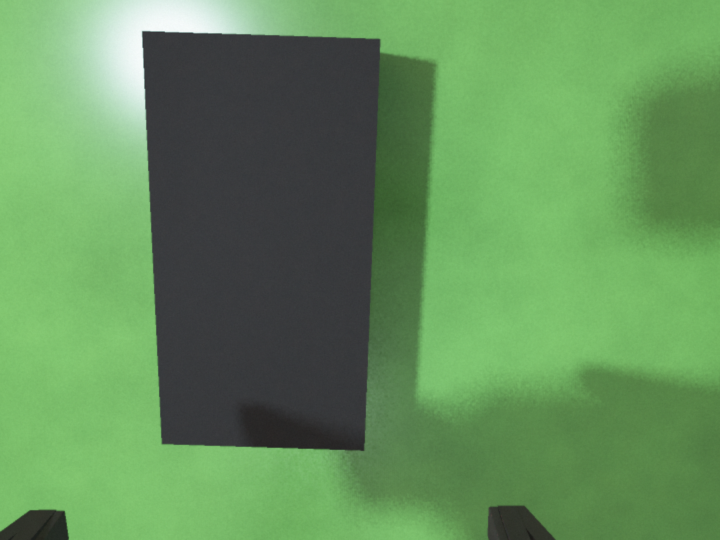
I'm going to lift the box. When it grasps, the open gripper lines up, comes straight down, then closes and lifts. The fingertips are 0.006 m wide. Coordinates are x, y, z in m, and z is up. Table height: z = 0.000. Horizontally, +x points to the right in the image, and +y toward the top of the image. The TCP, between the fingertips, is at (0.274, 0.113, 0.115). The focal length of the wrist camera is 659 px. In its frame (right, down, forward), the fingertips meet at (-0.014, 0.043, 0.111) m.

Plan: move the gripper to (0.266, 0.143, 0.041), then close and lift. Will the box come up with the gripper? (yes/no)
yes
